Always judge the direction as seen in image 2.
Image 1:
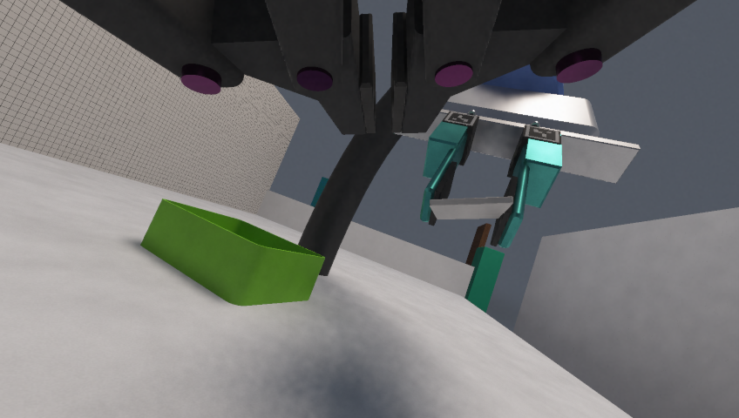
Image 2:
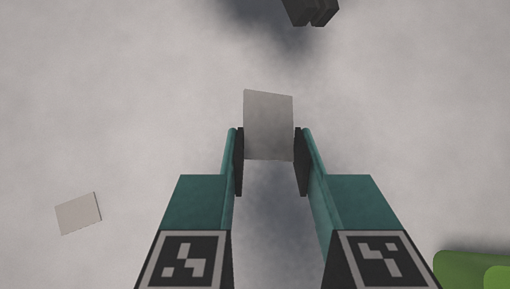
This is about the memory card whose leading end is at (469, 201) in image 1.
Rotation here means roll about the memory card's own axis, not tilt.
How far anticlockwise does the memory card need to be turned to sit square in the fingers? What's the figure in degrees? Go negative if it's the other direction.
20
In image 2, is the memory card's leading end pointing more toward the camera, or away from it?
Away
